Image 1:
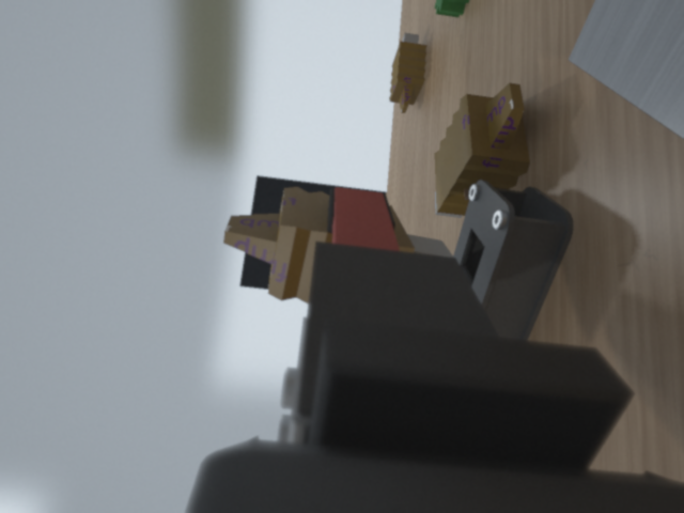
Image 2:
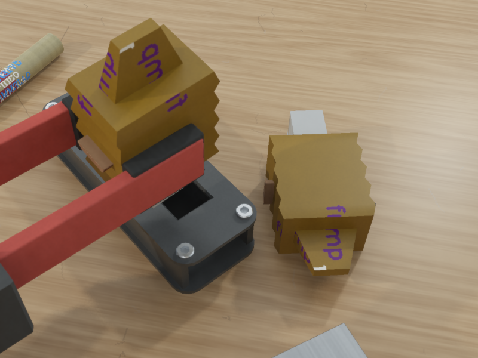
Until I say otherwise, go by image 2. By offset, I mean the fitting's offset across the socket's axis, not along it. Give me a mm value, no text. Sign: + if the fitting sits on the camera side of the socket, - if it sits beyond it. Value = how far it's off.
5
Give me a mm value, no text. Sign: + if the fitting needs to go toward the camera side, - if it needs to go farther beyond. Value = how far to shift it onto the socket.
-5
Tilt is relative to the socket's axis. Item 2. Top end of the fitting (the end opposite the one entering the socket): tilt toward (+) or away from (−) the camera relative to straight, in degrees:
7°
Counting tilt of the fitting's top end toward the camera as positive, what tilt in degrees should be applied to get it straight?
-7°
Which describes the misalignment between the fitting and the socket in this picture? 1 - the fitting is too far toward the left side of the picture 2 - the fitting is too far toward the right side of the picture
1
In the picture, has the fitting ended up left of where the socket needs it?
Yes
